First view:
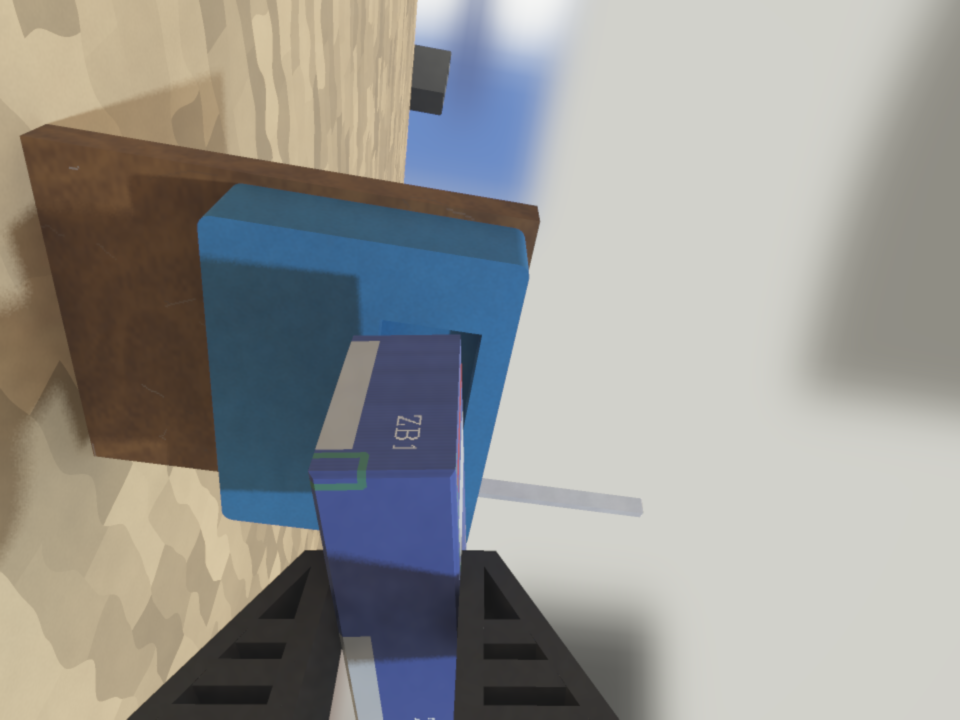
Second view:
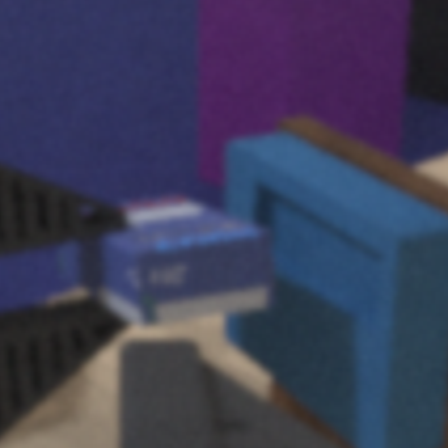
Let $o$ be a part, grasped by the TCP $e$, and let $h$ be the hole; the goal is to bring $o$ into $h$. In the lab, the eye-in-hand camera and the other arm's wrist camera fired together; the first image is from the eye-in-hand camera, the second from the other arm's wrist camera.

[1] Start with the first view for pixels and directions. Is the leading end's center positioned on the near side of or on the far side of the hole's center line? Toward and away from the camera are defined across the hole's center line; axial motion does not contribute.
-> Near side
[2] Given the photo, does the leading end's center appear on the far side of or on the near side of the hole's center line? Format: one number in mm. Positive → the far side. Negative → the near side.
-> -10.5
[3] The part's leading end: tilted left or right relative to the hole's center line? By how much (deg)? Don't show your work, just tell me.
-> Left, 1°
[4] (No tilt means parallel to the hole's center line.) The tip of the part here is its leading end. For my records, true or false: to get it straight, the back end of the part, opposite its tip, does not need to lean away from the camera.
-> False
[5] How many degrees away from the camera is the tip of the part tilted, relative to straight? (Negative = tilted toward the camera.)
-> 3°
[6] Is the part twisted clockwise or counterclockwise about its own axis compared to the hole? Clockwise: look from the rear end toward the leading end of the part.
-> Counterclockwise
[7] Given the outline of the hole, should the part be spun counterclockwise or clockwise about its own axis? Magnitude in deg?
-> Clockwise, 10°
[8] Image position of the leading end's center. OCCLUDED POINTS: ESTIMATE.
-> [417, 462]
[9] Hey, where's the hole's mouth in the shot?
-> [415, 437]
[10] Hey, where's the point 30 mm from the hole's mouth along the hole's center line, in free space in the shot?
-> [399, 549]
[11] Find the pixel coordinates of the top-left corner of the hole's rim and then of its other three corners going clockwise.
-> [379, 319], [482, 334], [443, 530], [361, 520]
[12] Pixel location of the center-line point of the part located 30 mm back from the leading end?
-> [401, 600]
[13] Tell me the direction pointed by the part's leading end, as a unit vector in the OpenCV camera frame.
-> [-0.01, -0.51, 0.86]
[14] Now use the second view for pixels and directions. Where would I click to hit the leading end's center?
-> [224, 246]
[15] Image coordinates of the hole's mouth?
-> [312, 252]
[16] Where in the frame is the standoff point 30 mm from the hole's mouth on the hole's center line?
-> [202, 273]
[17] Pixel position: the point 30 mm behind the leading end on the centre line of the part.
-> [110, 264]
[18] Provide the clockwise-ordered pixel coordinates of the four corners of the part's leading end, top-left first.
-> [179, 198], [272, 233], [275, 301], [183, 257]
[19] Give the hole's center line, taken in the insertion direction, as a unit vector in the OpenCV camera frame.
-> [0.92, -0.16, 0.36]
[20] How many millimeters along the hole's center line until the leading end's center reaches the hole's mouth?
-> 18.6 mm
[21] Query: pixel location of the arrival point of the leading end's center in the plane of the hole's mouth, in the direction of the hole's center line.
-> [290, 234]
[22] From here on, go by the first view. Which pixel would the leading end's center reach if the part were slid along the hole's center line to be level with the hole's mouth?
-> [425, 400]
